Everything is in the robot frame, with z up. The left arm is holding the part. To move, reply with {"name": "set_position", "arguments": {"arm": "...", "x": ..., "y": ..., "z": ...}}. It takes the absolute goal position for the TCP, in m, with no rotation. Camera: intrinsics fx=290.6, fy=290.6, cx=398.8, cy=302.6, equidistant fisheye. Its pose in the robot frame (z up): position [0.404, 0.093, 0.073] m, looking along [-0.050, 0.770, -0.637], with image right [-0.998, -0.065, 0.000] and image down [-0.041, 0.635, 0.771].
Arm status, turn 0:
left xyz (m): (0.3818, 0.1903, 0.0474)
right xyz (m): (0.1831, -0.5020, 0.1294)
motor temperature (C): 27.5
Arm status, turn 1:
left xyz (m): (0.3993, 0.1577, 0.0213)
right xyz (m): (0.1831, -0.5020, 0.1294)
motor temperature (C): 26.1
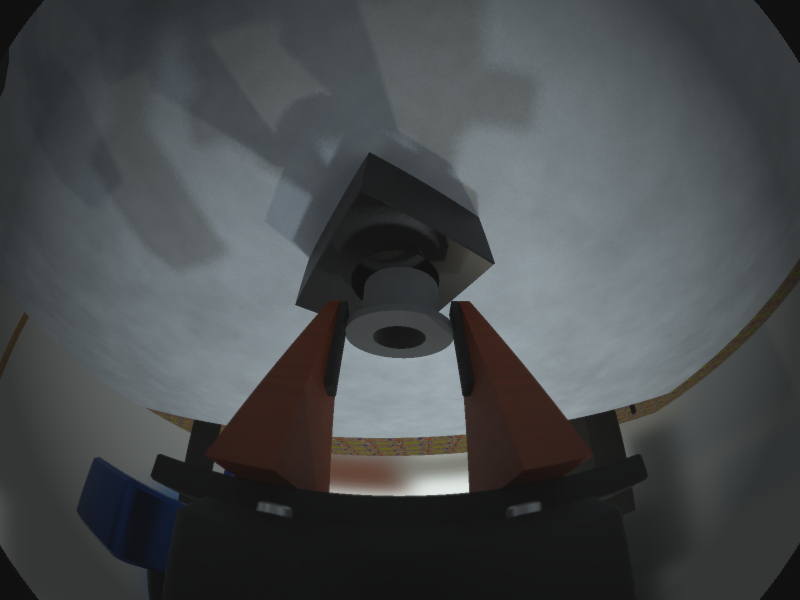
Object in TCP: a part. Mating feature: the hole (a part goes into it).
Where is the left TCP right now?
(0.3993, 0.1577, 0.0213)

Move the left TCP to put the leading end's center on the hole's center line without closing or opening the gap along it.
{"name": "set_position", "arguments": {"arm": "left", "x": 0.4011, "y": 0.1590, "z": 0.0213}}
